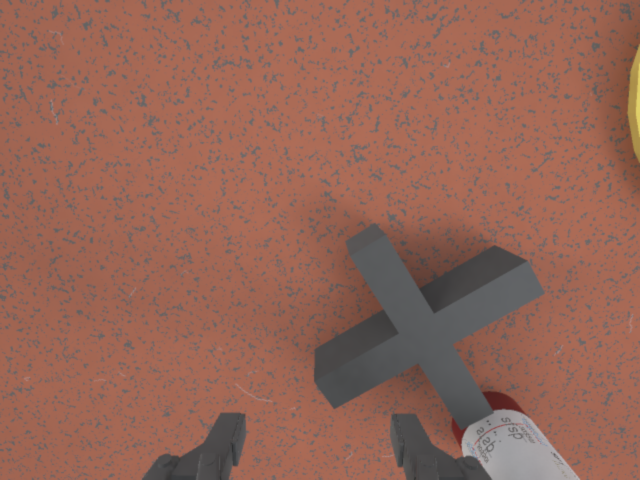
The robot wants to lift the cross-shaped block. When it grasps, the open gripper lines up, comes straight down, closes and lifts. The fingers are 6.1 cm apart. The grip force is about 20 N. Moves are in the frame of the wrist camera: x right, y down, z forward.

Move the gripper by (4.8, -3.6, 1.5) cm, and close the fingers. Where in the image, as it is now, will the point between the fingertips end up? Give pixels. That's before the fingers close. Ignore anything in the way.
(420, 330)

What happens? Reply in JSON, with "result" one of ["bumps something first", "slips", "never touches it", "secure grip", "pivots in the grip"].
{"result": "secure grip"}
